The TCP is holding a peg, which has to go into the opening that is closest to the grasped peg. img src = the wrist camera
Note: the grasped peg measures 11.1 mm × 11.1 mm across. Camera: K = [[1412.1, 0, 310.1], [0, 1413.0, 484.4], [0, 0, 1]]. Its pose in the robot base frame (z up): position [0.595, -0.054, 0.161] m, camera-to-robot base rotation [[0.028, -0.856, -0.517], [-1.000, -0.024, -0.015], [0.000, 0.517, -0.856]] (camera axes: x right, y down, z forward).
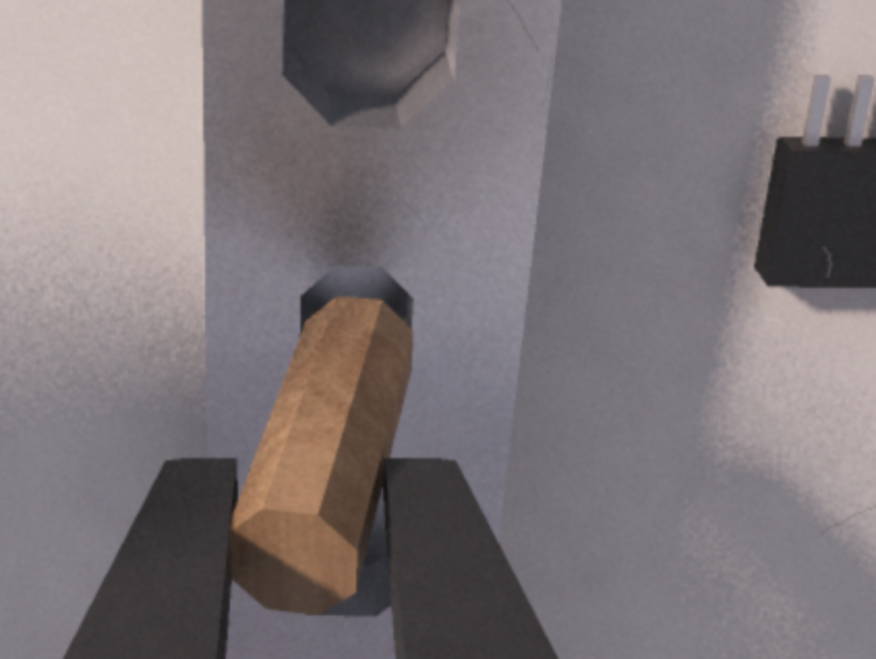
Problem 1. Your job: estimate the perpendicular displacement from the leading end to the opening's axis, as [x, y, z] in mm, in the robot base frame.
[-4.1, -0.3, 0.0]
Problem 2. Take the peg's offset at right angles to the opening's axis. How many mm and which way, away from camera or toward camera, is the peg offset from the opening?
4.1 mm toward the camera.
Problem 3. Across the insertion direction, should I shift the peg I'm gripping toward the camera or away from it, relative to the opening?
I should shift it away from the camera.
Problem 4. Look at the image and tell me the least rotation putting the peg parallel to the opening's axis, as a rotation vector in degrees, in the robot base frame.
[11, 7, 0]
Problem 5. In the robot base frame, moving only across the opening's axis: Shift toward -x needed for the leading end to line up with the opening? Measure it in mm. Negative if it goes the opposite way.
4.1
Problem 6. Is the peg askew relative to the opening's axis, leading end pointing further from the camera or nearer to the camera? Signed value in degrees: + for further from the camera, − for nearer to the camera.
-6
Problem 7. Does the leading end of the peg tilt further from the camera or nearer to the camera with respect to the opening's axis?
nearer
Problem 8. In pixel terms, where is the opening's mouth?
(356, 318)
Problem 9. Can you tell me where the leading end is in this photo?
(359, 345)
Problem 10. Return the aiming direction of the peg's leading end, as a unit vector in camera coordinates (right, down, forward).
[0.19, -0.60, 0.78]
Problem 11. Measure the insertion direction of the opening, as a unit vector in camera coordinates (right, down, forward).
[0.00, -0.52, 0.86]
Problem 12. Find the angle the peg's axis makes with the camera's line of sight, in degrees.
33
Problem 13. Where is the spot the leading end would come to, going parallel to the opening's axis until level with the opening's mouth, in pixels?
(355, 284)
